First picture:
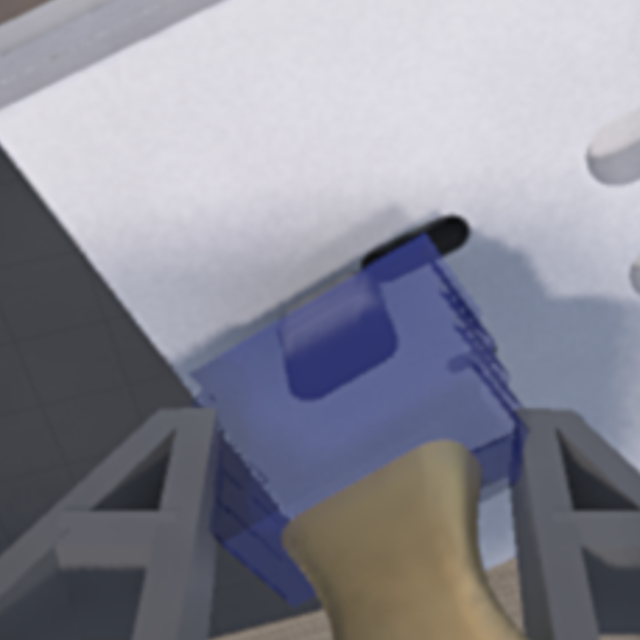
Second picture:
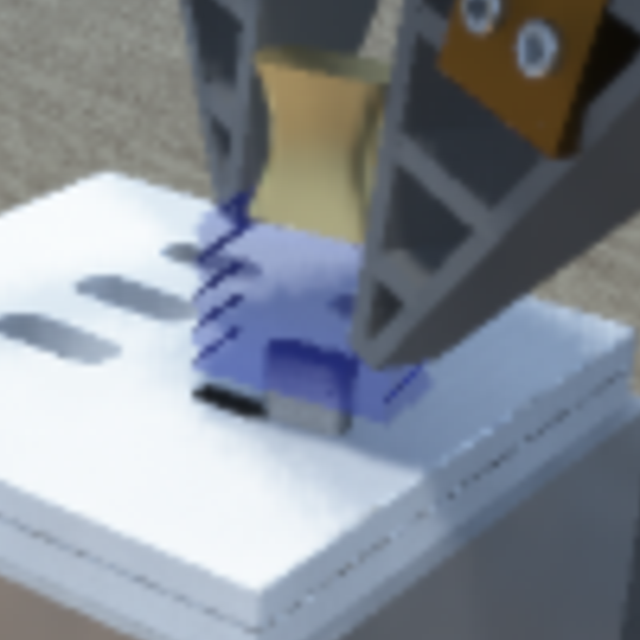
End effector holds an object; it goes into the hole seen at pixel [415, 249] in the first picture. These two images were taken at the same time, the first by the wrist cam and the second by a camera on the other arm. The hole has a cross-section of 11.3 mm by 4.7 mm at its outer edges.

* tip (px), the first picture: (326, 304)
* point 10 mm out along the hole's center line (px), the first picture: (442, 317)
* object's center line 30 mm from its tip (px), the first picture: (398, 564)
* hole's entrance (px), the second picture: (232, 402)
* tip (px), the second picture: (307, 420)
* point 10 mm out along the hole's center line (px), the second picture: (236, 325)
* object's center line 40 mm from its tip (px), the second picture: (328, 84)
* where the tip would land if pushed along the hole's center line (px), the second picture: (307, 425)
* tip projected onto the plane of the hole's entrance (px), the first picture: (325, 300)
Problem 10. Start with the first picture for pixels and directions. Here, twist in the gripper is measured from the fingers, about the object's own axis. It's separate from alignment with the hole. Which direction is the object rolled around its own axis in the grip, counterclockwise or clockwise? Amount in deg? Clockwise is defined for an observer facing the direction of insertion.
counterclockwise, 30°
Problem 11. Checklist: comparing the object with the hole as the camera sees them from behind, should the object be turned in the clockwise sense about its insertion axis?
Yes
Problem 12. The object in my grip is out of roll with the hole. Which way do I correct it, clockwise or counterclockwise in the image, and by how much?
Clockwise, by 7°.
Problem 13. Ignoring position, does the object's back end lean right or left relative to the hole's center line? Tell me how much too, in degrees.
0°
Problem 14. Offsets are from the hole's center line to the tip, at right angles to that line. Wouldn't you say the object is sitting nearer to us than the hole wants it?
No
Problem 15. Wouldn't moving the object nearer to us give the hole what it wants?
Yes
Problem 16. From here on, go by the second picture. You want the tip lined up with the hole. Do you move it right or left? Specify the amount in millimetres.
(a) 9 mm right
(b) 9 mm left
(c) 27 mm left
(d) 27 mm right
b
